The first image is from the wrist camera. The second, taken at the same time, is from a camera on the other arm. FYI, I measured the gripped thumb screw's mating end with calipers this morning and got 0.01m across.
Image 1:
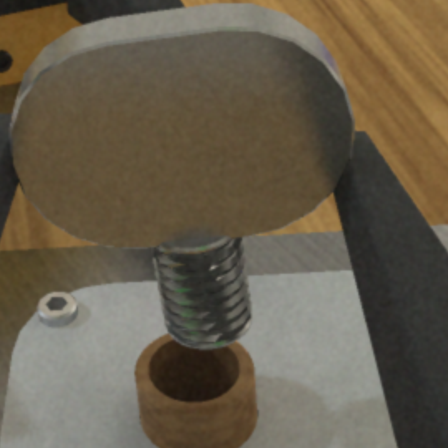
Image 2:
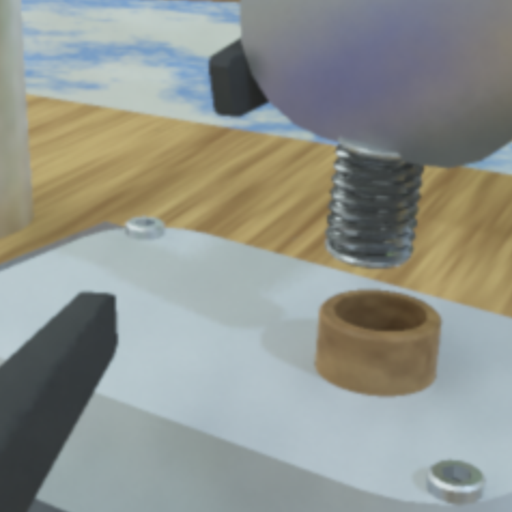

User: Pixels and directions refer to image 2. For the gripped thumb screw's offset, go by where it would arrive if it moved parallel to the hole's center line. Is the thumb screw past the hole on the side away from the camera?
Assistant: Yes

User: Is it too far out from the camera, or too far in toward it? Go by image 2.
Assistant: Too far out from the camera, 0.9 mm.

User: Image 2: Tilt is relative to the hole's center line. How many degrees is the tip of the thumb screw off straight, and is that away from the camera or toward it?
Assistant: 3°, away from the camera
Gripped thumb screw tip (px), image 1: [208, 321]
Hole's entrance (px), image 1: [193, 367]
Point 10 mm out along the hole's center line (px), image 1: [187, 298]
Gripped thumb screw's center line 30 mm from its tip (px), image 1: [171, 83]
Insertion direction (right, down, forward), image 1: [0.13, 0.90, 0.41]
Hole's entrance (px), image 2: [380, 311]
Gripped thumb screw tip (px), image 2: [368, 251]
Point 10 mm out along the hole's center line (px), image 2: [388, 227]
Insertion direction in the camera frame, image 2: [-0.06, 0.95, 0.29]
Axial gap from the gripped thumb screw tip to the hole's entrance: 6.7 mm
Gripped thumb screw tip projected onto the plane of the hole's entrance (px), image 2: [363, 307]
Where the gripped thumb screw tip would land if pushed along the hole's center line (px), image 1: [212, 366]
